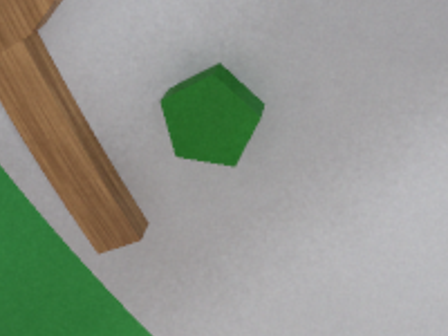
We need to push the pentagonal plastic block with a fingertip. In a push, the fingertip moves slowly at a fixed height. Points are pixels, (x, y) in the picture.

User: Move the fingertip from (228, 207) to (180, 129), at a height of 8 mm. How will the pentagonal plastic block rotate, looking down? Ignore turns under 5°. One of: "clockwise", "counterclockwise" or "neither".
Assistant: clockwise
